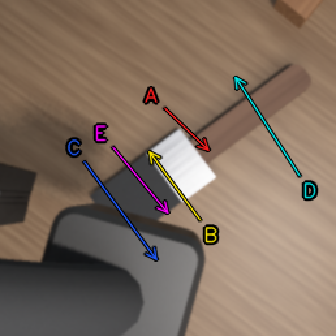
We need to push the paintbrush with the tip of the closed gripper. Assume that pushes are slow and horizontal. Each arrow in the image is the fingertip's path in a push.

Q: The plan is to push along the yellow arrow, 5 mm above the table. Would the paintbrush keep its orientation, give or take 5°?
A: No.
